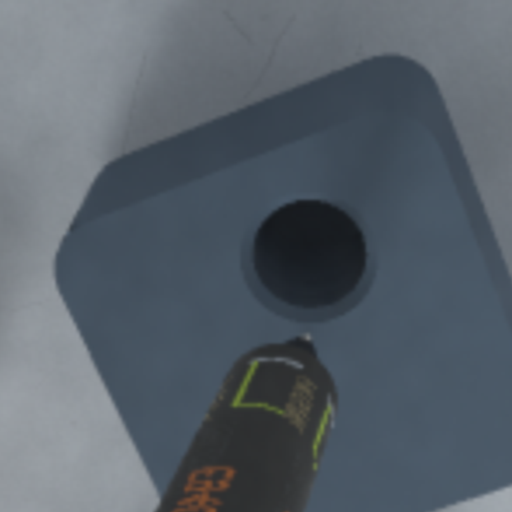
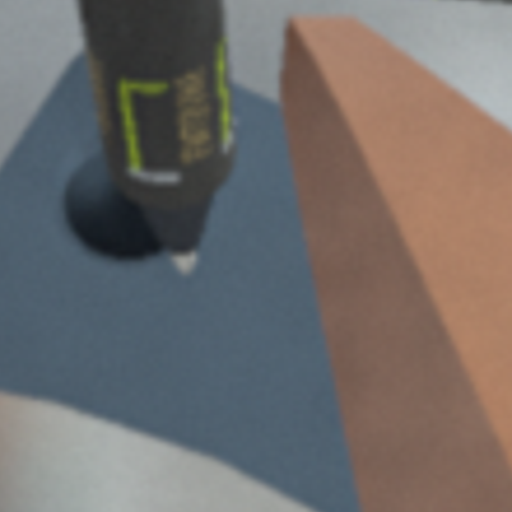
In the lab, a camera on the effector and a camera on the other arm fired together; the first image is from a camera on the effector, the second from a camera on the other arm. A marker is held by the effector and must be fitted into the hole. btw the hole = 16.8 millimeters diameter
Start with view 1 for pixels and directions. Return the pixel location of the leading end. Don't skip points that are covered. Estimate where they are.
[305, 338]
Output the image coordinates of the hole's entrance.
[308, 258]
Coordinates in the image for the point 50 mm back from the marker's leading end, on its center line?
[254, 459]
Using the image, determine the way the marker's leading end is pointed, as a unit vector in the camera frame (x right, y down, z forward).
[0.16, -0.34, 0.93]
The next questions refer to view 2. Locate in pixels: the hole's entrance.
[126, 197]
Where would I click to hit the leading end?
[185, 267]
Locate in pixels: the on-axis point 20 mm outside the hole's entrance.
[130, 118]
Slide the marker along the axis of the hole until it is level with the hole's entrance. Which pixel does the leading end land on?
[185, 268]
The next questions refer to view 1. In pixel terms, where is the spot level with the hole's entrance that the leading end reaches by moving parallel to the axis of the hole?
[305, 338]
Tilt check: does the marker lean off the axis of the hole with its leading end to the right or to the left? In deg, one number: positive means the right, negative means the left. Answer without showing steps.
5
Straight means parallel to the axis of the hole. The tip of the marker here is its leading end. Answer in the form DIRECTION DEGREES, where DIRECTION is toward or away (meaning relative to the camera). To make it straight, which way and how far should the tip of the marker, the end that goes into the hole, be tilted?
toward 5
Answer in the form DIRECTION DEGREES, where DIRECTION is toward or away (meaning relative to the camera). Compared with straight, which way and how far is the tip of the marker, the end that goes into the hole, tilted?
away 5
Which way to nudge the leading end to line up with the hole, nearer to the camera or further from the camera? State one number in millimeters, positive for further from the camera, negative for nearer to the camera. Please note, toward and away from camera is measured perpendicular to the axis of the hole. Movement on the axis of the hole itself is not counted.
-12.4
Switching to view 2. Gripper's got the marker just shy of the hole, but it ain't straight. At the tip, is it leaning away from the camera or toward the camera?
Toward
